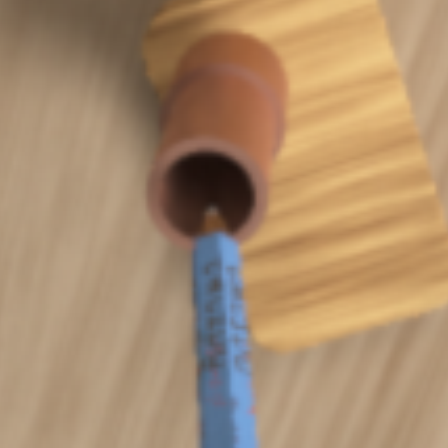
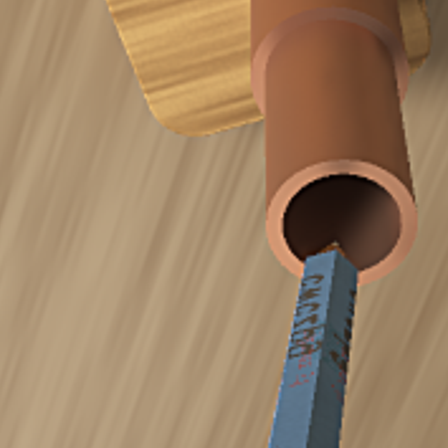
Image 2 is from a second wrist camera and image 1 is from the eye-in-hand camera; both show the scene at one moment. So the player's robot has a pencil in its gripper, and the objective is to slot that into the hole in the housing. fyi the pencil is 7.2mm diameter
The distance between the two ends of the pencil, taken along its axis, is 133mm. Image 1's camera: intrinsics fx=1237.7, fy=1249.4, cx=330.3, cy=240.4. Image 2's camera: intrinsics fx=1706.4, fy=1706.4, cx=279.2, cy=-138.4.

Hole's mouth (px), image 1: (207, 196)
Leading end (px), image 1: (212, 208)
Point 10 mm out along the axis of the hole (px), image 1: (201, 220)
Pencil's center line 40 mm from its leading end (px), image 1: (224, 392)
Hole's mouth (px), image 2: (341, 224)
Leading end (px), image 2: (334, 245)
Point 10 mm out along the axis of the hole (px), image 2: (345, 273)
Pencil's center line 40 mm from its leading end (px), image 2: (311, 389)
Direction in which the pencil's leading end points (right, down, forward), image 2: [0.09, -0.14, 0.99]
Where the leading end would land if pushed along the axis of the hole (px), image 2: (333, 223)
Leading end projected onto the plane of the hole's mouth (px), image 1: (214, 197)
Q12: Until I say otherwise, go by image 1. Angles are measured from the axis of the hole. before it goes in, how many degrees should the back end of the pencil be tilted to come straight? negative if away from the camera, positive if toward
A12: +13°
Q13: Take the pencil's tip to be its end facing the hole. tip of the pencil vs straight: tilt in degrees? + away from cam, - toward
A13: -13°
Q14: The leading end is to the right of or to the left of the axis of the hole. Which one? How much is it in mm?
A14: Right, 1.1 mm
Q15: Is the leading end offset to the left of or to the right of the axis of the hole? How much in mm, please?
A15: Right, 1.1 mm
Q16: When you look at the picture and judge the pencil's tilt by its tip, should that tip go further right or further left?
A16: The tip should go further right.
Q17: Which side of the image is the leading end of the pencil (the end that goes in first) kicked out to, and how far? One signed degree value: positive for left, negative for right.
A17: 9°
